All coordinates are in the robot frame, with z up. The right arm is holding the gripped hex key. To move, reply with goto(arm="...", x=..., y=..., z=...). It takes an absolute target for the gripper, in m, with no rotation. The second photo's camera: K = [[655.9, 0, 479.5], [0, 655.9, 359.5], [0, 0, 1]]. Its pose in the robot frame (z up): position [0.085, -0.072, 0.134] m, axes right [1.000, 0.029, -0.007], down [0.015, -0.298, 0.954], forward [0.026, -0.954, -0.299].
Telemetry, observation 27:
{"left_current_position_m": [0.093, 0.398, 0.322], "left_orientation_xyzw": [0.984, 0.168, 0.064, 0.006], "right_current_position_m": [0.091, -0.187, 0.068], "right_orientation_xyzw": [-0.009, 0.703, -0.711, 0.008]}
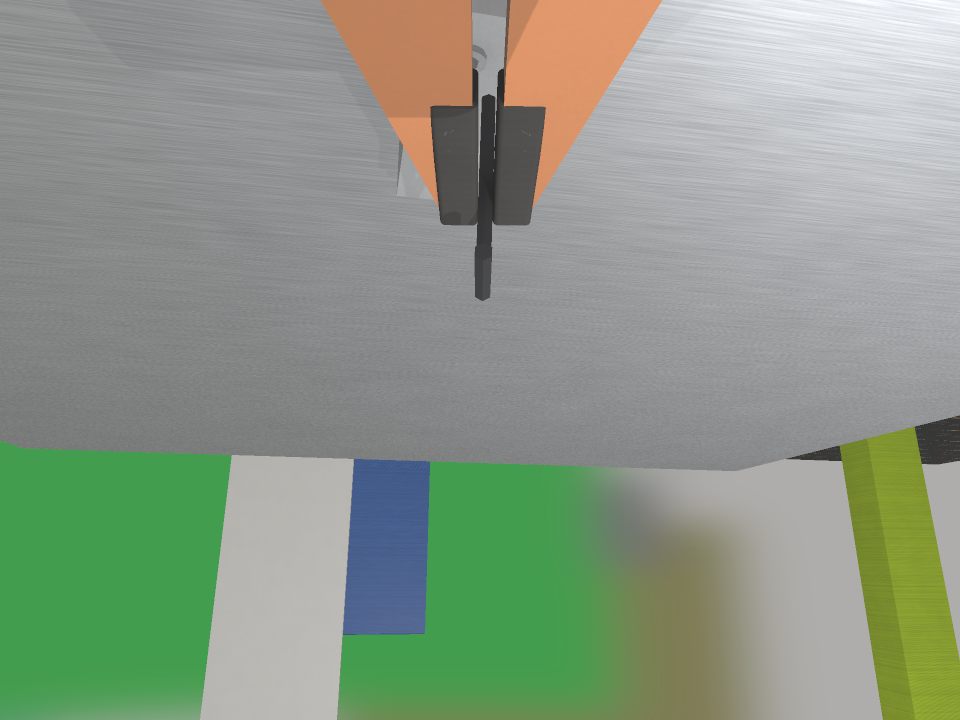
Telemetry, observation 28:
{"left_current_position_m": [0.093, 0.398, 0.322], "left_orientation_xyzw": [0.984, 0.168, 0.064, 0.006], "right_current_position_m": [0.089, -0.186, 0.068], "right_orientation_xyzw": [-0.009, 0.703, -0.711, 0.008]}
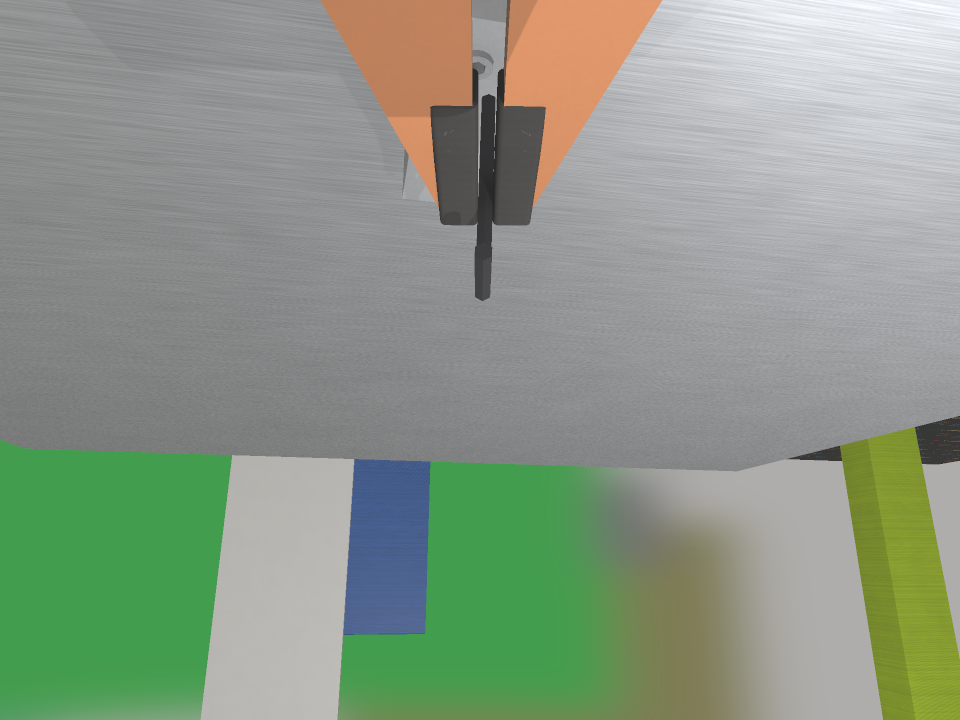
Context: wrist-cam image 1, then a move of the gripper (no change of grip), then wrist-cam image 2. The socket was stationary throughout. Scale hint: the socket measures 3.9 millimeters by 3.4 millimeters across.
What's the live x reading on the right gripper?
0.089

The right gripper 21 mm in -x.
goto(arm="right", x=0.068, y=-0.186, z=0.068)

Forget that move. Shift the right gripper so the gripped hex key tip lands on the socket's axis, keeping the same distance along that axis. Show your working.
Now at [0.089, -0.186, 0.068]
Move by [-0.002, 0.000, 0.000]
x: 0.089 - 0.002 = 0.087
y: -0.186 + 0.000 = -0.186
z: 0.068 + 0.000 = 0.068
Answer: goto(arm="right", x=0.087, y=-0.186, z=0.068)
